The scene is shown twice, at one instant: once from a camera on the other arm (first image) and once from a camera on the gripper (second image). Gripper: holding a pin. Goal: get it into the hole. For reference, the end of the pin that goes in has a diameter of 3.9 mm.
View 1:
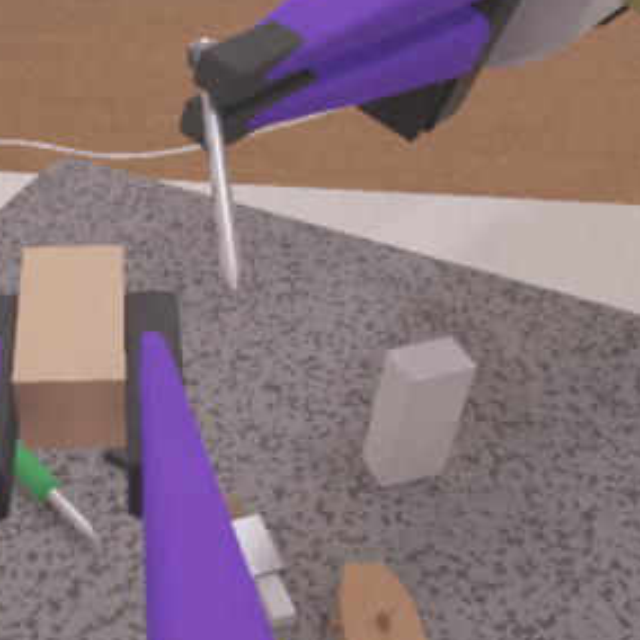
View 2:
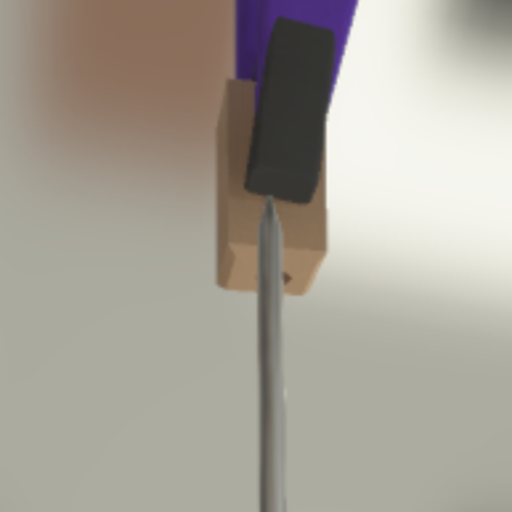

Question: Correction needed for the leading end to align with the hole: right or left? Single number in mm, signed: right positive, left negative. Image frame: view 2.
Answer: 0.5
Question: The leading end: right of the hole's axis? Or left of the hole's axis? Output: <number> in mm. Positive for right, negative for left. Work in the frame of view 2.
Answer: -0.5
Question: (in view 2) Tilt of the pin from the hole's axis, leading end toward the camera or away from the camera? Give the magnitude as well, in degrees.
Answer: 0.0 deg
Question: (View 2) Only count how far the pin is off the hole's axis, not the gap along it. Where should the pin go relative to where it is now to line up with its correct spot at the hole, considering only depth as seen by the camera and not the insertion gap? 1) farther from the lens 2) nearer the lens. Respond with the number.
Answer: 1
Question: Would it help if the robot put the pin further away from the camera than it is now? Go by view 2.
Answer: Yes
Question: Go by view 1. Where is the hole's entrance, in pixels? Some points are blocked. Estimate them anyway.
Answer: (72, 274)
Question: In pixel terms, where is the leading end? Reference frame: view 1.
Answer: (234, 291)
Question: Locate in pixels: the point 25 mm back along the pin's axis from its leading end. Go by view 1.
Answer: (223, 204)
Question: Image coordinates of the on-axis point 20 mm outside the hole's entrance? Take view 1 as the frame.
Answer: (75, 202)
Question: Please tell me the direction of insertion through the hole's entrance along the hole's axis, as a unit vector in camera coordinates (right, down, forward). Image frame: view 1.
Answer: [0.01, 0.76, -0.65]
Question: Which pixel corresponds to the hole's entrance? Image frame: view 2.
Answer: (273, 278)
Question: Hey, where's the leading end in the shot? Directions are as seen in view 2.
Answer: (269, 196)
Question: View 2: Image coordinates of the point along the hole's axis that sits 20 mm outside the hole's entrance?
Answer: (274, 385)
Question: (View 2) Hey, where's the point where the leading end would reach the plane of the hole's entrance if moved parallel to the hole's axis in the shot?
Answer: (269, 193)
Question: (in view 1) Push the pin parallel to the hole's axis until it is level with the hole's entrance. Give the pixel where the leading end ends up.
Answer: (234, 293)
